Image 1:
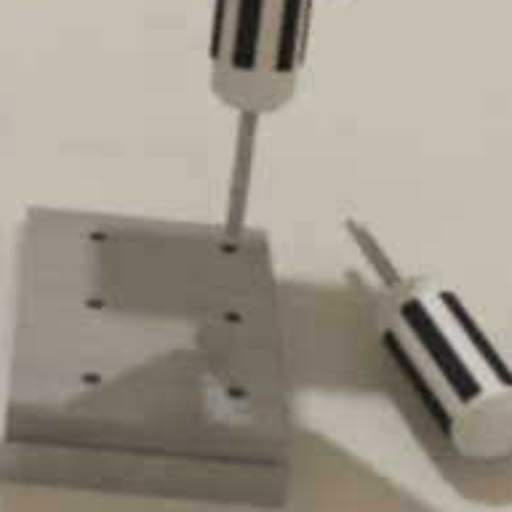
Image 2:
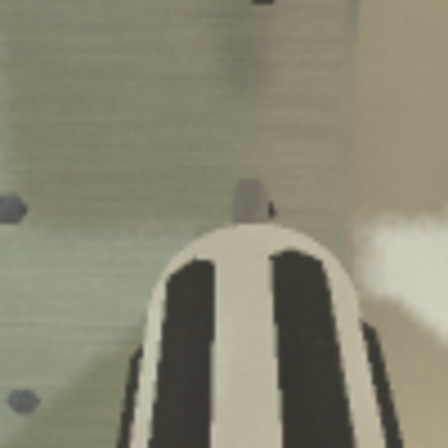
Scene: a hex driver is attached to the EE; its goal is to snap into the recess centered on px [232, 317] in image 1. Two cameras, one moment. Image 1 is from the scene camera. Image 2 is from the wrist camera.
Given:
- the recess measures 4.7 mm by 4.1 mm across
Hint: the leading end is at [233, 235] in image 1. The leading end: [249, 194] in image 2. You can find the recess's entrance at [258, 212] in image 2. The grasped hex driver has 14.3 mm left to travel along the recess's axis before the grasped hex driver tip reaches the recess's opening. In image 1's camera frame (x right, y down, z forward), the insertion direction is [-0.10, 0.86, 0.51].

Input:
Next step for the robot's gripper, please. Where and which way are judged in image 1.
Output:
Tilt the hex driver's tail end 11° nearer to the camera, pivoting on its leading end. Move the hex driver 2.5 mm to the right and 10.8 mm nearer to the camera. Then push it straight in.
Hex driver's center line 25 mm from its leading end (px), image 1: [247, 127]
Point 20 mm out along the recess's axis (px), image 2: [260, 307]
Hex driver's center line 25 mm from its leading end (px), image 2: [252, 285]
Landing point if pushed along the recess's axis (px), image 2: [248, 132]
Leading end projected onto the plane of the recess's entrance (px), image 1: [225, 290]
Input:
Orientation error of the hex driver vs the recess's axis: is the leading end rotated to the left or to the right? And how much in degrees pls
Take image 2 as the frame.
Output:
0°
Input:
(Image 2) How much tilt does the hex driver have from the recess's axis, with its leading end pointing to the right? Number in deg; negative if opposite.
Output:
0
